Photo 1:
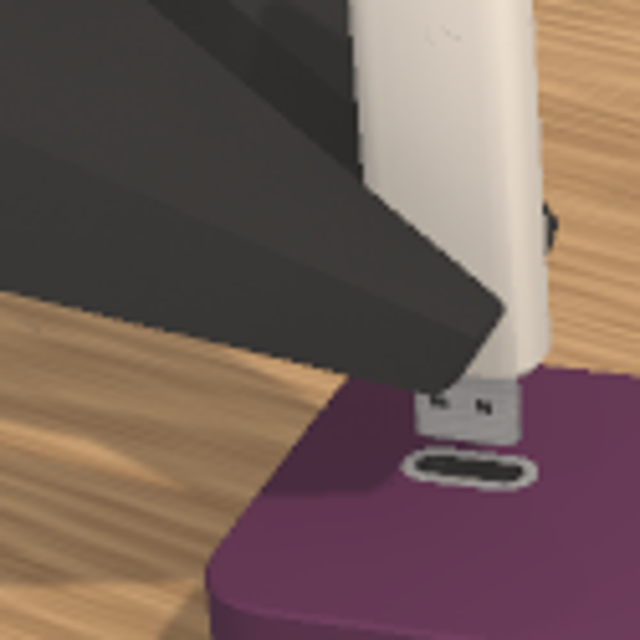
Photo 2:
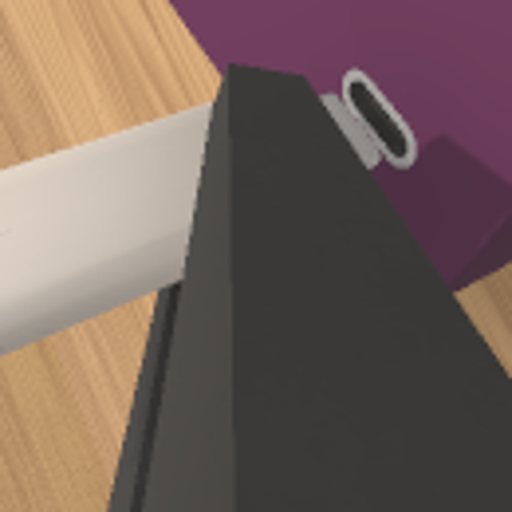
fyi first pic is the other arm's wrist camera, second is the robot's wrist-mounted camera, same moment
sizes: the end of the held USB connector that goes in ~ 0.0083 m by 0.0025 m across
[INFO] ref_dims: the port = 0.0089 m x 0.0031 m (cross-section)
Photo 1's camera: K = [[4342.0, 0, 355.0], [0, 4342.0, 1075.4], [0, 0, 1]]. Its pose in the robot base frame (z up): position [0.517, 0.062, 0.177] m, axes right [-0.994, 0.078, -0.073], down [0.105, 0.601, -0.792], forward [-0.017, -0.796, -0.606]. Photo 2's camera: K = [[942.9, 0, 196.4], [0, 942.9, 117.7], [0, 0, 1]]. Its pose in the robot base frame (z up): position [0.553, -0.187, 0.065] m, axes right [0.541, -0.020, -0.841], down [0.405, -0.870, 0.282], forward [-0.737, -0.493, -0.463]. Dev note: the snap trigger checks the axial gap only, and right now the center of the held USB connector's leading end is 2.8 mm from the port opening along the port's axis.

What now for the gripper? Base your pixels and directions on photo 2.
It's lined up and straight, so slide it straight in.

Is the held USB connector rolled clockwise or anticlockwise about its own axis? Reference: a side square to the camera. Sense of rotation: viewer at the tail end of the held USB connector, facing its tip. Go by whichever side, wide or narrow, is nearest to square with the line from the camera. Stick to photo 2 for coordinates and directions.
Anticlockwise
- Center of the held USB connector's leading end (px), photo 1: (469, 434)
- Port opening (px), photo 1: (470, 469)
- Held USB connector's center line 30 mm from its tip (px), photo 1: (445, 70)
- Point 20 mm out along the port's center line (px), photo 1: (454, 232)
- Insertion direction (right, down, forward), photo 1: [0.07, 0.79, 0.61]
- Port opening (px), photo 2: (377, 118)
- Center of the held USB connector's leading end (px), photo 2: (353, 128)
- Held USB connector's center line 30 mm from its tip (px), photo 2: (56, 239)
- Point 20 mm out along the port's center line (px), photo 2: (197, 185)
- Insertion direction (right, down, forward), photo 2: [0.84, -0.28, 0.46]
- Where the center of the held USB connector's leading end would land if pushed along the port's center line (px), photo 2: (376, 119)
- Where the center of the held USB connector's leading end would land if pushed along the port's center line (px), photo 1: (471, 467)
